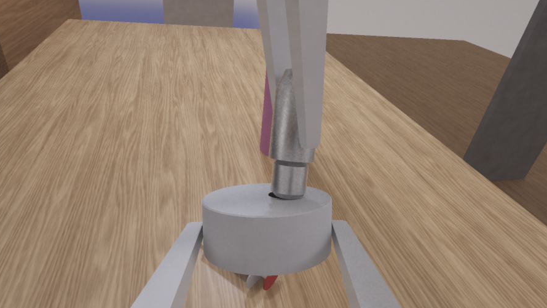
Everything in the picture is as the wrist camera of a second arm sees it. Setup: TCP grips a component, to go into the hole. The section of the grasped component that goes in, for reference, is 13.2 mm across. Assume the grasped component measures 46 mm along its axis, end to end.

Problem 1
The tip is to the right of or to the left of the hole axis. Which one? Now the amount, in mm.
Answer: 1 mm right

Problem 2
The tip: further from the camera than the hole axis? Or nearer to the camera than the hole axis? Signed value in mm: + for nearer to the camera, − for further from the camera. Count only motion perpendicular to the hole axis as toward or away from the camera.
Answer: 5

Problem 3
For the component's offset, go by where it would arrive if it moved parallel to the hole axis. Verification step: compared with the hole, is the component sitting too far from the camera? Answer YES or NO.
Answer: NO

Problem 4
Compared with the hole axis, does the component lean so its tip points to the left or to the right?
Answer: left
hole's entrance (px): (285, 194)
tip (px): (287, 196)
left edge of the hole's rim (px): (268, 194)
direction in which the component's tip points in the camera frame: [-0.10, 0.99, 0.10]

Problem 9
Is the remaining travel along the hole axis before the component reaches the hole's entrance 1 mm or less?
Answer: yes
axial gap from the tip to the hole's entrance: 1 mm
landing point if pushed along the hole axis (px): (287, 197)
